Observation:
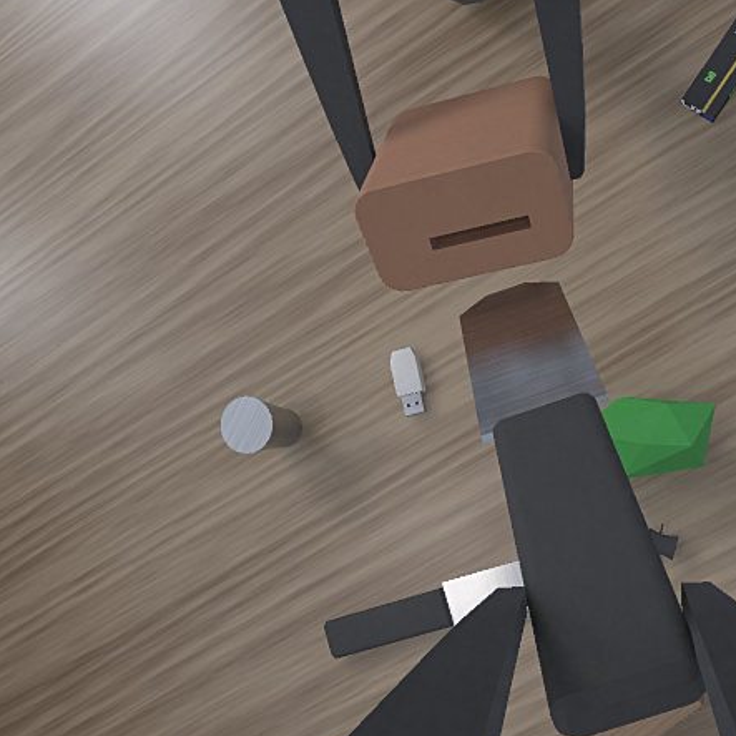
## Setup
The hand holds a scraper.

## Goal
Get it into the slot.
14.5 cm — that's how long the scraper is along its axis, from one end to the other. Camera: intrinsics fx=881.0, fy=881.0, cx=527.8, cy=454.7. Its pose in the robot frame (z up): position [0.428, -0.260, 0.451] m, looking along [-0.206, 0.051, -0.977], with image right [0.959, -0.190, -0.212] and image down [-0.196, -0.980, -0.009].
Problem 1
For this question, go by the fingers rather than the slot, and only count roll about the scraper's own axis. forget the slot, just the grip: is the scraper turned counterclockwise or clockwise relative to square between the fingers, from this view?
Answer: counterclockwise
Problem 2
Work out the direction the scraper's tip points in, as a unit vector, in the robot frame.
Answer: [-0.20, 0.61, -0.77]
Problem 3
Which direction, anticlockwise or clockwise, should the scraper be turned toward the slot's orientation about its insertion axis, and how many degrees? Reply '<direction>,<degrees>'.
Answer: clockwise,2
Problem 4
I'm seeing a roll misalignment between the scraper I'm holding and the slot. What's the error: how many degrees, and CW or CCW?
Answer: 2° CCW
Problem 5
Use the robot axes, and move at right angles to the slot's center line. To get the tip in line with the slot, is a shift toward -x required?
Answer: Yes
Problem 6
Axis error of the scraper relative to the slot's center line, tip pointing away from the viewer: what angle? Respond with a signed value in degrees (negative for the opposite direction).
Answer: 7
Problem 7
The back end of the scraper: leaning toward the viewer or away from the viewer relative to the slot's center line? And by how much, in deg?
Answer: Toward, 7 degrees
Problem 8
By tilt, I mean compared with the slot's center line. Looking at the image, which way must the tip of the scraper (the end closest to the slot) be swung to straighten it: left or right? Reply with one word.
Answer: right
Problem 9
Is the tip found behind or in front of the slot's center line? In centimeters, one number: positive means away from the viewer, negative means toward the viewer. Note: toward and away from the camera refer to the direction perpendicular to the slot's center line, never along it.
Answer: 0.66
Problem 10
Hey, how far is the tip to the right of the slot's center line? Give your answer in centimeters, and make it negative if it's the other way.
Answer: 0.96
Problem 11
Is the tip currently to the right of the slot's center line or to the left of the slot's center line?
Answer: Right
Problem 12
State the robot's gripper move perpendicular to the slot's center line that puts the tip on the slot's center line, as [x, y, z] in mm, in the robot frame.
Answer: [-5.8, 7.7, 6.6]
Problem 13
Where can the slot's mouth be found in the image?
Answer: (479, 233)
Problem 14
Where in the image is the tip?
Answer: (506, 290)
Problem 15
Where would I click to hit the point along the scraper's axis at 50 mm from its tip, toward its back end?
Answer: (533, 379)
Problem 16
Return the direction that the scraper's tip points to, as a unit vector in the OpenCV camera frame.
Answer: [-0.14, -0.55, 0.82]
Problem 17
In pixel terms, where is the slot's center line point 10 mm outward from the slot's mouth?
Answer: (476, 248)
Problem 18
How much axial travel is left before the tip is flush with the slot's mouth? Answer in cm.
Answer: 1.85 cm
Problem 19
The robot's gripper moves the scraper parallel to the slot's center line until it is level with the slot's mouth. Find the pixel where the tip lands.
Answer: (510, 259)
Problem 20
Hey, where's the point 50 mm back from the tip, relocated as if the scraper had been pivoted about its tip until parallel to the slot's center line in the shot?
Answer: (493, 396)
